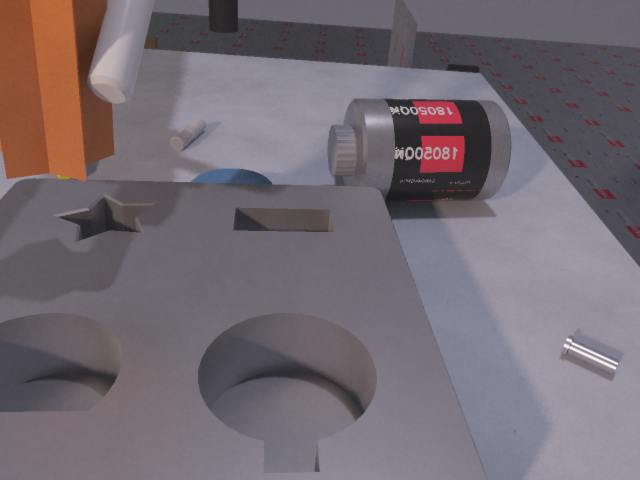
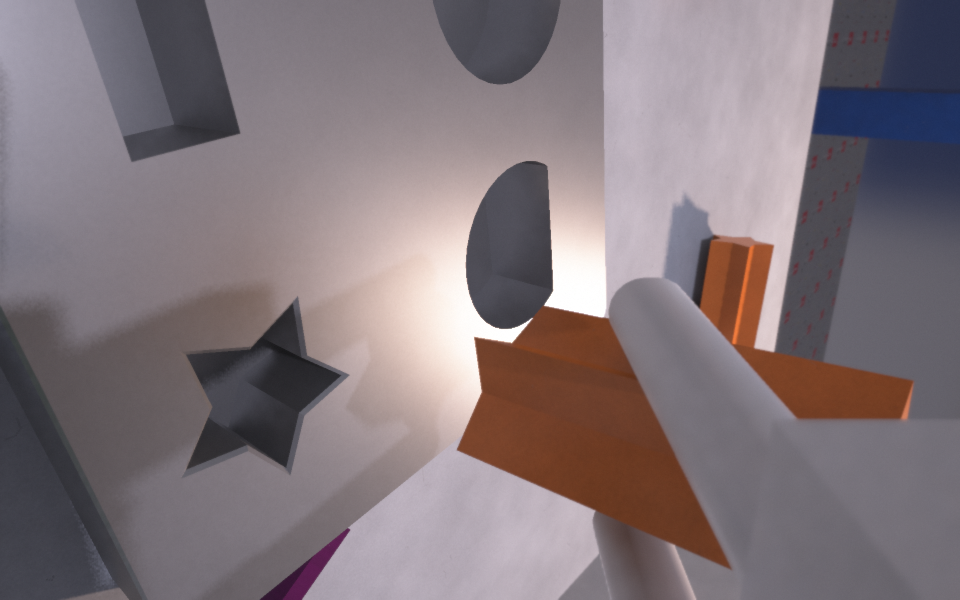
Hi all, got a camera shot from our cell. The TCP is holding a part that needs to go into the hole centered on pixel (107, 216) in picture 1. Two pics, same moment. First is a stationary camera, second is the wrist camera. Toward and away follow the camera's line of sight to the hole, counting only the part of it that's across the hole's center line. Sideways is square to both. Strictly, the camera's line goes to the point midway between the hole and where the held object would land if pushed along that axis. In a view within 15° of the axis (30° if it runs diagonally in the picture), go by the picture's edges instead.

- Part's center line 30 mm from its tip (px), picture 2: (631, 426)
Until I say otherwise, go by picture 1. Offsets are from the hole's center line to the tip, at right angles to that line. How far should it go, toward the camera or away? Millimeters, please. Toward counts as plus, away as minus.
-33.7 mm
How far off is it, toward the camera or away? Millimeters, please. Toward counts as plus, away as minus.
+33.7 mm
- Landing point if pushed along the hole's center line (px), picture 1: (75, 260)
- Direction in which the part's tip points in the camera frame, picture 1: [-0.14, 0.85, 0.51]
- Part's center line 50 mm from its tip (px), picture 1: (39, 13)
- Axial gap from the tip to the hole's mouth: 43.8 mm
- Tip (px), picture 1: (55, 159)
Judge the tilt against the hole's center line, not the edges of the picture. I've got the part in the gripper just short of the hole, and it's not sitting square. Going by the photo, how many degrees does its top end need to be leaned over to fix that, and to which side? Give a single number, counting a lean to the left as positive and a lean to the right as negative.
4°
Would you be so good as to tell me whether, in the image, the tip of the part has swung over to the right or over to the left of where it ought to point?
It has swung 4° over to the left.
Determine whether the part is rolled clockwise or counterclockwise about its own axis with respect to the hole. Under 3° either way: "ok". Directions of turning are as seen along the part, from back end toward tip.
Clockwise
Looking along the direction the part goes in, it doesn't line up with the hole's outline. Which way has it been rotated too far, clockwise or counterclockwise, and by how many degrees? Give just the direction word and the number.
clockwise 9
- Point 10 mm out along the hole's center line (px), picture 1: (104, 196)
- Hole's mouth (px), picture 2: (265, 395)
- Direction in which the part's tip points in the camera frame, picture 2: [-0.74, -0.16, 0.65]
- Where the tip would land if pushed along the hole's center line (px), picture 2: (386, 337)
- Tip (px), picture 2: (513, 388)
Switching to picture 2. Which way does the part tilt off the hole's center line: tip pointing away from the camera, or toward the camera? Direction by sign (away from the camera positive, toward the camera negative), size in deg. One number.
3
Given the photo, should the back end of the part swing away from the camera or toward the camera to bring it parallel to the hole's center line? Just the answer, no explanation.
Away
